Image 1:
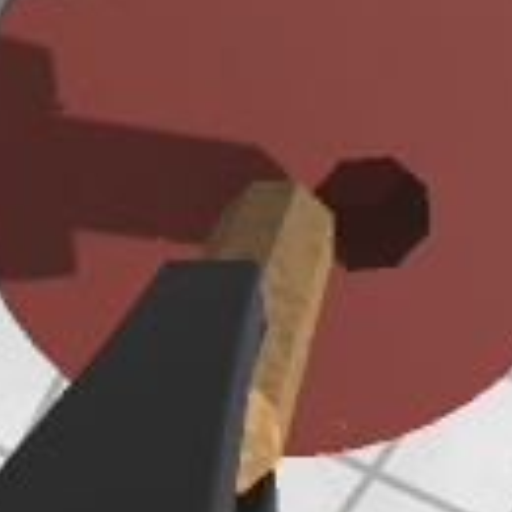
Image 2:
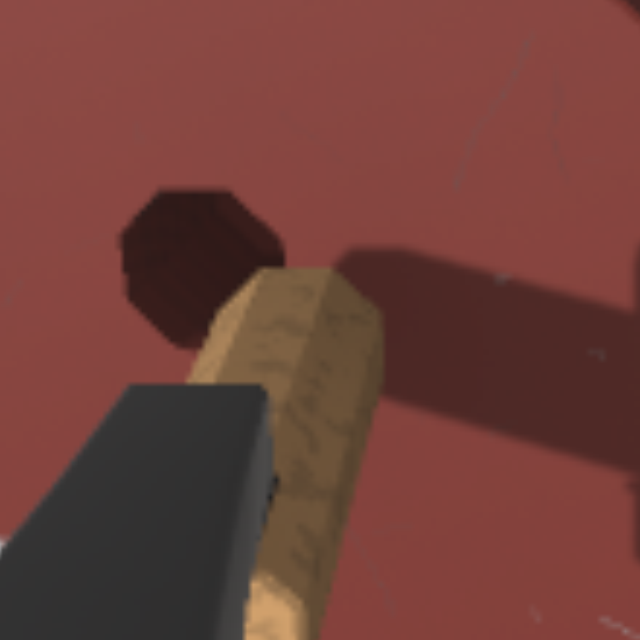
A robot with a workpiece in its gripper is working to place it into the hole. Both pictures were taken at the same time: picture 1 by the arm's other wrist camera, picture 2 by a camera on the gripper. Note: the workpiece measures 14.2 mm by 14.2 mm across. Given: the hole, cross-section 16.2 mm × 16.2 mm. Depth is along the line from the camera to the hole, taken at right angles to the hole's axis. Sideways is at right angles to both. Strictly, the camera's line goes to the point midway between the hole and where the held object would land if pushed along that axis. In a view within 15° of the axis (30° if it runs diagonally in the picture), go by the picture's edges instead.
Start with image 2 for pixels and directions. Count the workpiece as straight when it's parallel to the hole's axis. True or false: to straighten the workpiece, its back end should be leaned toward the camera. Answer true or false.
false
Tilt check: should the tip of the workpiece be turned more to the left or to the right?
right
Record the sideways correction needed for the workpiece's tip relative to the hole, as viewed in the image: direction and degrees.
Right, 7°
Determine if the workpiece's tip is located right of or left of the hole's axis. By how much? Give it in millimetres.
Right, 10.8 mm
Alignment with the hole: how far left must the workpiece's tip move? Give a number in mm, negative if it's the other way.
10.8
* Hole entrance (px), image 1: (369, 214)
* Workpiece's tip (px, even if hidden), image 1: (278, 231)
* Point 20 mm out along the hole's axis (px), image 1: (385, 274)
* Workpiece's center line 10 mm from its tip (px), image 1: (266, 264)
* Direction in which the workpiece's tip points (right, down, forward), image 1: [0.02, -0.45, 0.89]
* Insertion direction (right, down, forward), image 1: [-0.16, -0.43, 0.89]
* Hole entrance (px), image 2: (203, 271)
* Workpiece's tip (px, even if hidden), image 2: (302, 341)
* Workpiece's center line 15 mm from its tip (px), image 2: (276, 416)
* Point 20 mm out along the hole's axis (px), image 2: (117, 362)
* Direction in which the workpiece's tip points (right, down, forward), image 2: [0.02, -0.45, 0.89]
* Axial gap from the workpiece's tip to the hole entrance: 8.9 mm
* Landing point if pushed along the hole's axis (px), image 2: (333, 301)
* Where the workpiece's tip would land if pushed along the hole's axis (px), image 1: (276, 206)
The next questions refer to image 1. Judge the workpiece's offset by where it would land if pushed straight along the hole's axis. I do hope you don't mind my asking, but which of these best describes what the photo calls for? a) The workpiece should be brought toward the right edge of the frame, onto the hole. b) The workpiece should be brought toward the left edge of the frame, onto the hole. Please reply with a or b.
a
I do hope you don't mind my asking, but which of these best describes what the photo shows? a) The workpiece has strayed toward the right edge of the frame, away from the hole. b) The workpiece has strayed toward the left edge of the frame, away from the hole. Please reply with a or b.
b
